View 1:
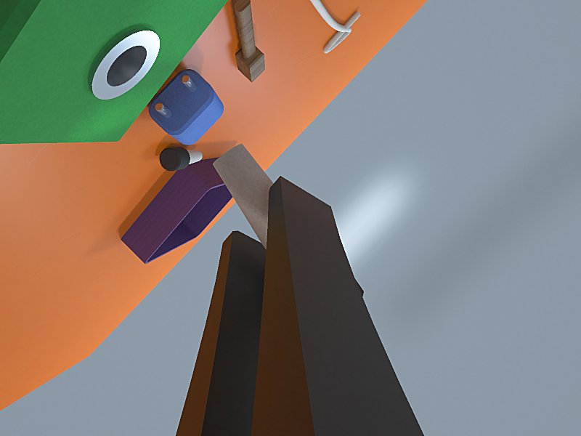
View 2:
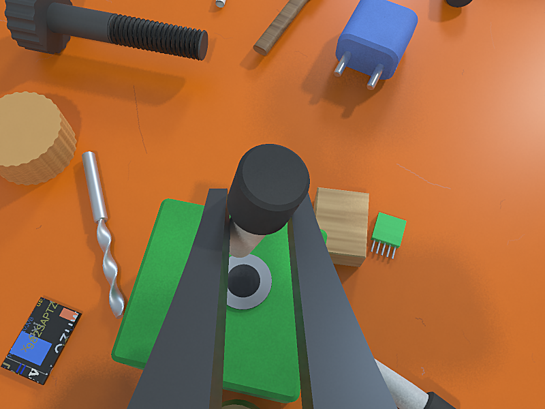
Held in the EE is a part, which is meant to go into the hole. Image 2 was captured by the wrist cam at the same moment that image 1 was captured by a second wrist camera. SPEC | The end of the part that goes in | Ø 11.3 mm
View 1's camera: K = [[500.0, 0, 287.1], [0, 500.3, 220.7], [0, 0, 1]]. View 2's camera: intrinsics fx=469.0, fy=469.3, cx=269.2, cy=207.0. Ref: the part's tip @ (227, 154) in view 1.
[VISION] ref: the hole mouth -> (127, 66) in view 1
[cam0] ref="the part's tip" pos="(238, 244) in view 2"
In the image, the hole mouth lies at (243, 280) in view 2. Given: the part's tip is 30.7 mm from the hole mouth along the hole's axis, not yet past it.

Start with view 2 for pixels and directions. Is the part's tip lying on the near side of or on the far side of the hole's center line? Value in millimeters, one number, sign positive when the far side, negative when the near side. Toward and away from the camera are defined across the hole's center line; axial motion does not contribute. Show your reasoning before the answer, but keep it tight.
View 2: leading end at (238, 244), hole at (243, 280)
View 1: leading end at (227, 154), hole at (127, 66)
Let g be the gap along the axis, d the offset away from view 2's camera, and s the offset to the right in view 2
s ≈ 0.4 mm
In view 2 it looks 10.9 mm out along the axis: 0.25 g + 0.97 d - 0.01 s = 10.9
In view 1 it looks 28.9 mm out along the axis: 0.9 g + 0.35 d + 0.27 s = 28.9
Solving: g = 30.7 mm, d = 3.3 mm
Answer: +3.3
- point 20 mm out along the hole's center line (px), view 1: (187, 125)
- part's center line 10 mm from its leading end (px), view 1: (251, 188)
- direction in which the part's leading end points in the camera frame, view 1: [-0.57, -0.82, -0.06]
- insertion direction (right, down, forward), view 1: [-0.72, -0.70, 0.04]
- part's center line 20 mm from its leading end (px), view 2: (251, 219)
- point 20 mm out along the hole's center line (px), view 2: (240, 264)
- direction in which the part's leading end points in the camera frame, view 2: [-0.22, 0.38, 0.90]
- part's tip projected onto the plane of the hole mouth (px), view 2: (243, 271)
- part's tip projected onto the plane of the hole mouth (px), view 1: (136, 65)
